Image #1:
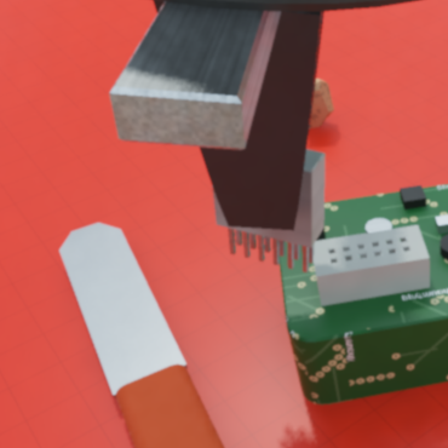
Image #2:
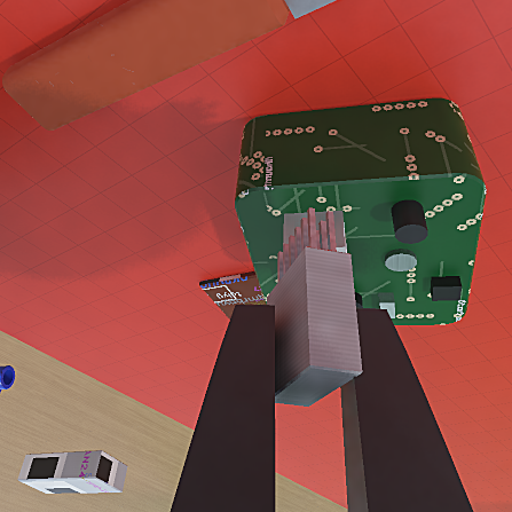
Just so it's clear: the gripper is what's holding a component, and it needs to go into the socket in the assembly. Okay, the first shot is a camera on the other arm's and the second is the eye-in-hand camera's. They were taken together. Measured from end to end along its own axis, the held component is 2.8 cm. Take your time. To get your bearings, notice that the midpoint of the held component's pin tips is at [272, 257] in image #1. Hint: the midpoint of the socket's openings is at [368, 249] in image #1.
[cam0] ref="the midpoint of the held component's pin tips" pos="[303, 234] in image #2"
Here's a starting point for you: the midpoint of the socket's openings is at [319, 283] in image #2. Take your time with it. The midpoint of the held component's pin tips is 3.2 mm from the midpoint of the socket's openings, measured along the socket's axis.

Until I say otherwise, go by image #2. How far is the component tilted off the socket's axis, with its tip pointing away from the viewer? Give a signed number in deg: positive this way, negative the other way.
-8

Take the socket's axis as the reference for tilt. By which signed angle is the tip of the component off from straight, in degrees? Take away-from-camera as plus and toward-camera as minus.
-8°

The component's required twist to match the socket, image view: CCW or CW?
CCW

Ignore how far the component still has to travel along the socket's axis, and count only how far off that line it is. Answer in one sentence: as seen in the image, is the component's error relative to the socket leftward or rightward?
Its error is leftward.

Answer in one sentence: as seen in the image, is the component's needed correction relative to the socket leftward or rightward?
Its needed correction is rightward.

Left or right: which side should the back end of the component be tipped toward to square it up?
Left

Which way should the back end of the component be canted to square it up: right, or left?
It should be canted left.

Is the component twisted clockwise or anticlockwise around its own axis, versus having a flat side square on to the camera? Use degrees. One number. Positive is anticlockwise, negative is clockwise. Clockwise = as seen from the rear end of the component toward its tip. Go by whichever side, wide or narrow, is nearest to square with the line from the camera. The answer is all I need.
-21

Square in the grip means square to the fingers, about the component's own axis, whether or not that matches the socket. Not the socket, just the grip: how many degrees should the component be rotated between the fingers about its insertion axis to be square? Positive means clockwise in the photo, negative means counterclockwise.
-16°

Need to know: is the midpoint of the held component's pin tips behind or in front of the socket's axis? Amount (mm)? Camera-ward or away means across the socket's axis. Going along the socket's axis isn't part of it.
22 mm in front
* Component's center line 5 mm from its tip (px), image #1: [271, 240]
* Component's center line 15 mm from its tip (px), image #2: [306, 310]
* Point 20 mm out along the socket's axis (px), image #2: [322, 372]
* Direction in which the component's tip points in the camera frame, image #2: [0.06, -0.78, 0.62]
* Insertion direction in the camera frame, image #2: [0.10, -0.69, 0.72]
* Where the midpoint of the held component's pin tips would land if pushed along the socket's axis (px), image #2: [303, 220]
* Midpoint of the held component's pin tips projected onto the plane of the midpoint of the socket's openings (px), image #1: [274, 267]

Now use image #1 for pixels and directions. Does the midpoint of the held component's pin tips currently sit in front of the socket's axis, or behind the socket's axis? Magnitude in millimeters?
1 mm in front

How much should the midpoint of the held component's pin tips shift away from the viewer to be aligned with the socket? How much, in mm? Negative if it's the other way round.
1

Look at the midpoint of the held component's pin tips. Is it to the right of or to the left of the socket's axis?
Left
